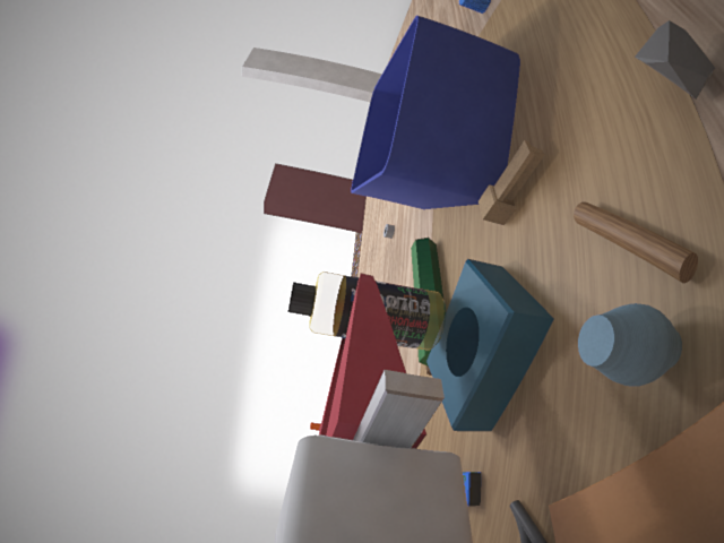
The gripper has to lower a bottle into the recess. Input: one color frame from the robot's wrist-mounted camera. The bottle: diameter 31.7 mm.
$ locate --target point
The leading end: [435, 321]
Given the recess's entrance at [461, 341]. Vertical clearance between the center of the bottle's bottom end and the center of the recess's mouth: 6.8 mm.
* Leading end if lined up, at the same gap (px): [449, 340]
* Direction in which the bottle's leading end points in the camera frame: [0.96, 0.19, 0.19]
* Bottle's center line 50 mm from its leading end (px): [343, 306]
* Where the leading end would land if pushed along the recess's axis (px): [446, 323]
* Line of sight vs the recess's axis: 63°

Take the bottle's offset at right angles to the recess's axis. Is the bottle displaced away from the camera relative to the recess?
Yes

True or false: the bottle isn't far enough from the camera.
False
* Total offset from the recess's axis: 22.9 mm
